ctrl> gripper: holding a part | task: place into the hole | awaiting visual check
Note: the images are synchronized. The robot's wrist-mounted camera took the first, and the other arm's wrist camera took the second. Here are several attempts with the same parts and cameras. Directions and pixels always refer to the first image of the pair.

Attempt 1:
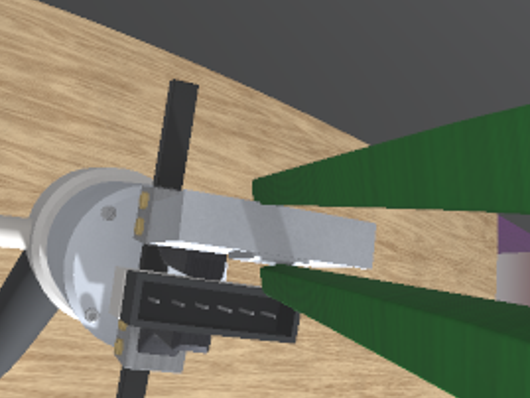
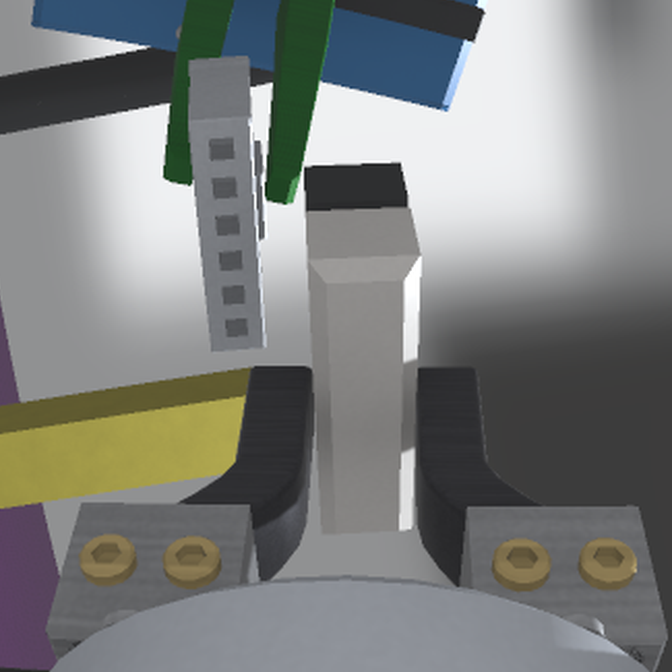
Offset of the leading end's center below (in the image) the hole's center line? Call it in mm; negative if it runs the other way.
-17
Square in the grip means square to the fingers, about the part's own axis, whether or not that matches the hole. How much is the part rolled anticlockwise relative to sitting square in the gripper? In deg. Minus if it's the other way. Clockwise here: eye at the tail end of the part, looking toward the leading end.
-15
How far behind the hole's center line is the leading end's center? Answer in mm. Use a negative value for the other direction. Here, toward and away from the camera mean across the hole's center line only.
-5
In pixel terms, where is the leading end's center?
(237, 235)

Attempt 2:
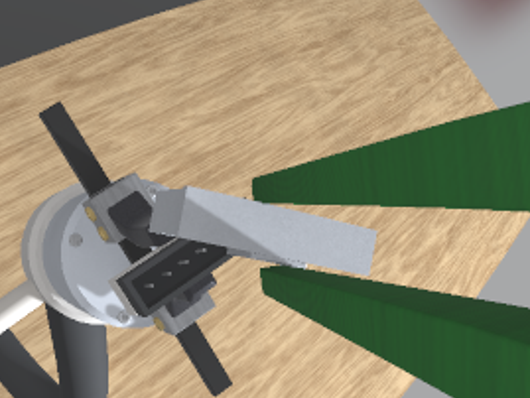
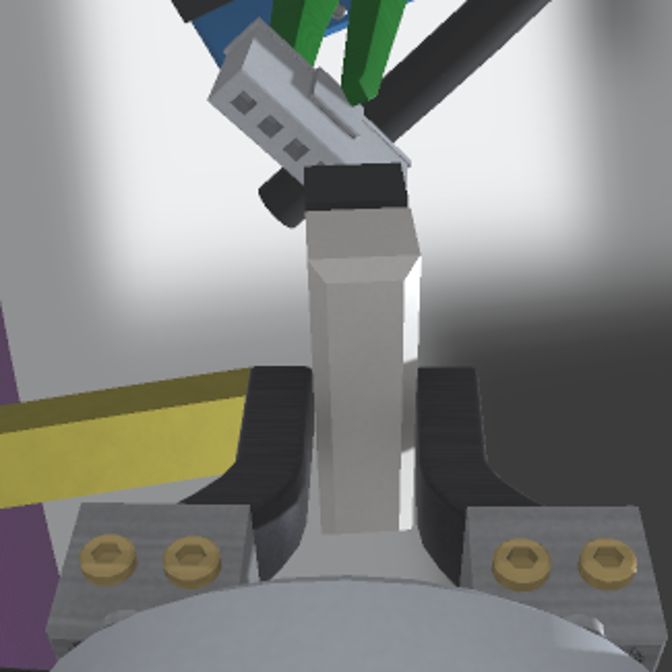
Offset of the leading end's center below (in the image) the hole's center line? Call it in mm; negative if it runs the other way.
-4
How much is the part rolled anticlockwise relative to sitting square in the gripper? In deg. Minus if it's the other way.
-18
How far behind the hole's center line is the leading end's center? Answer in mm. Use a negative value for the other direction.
-4
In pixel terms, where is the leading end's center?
(238, 228)
